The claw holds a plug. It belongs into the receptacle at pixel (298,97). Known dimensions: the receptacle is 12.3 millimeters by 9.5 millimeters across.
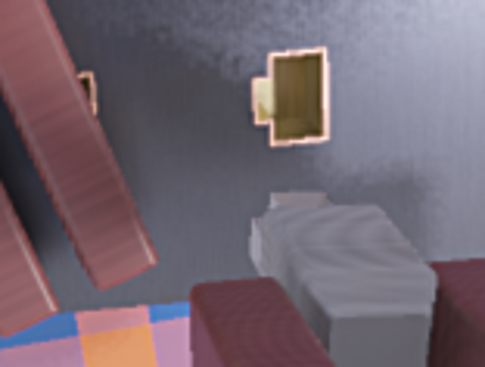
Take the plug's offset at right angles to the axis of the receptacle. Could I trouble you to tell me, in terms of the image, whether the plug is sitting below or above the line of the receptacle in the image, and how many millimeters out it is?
Below, 12.7 mm
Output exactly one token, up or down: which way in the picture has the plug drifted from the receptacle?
down
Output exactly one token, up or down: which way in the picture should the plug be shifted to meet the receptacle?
up
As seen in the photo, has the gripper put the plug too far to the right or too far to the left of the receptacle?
It has put it too far to the left.
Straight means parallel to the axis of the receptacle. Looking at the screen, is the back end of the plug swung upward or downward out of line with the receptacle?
downward
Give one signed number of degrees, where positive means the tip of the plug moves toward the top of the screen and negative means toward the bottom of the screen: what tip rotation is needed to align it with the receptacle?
-1.7
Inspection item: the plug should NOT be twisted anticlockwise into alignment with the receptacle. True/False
False
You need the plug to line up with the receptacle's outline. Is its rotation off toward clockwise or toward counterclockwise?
It's off toward clockwise.
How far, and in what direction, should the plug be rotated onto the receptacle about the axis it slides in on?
3.8 degrees counterclockwise
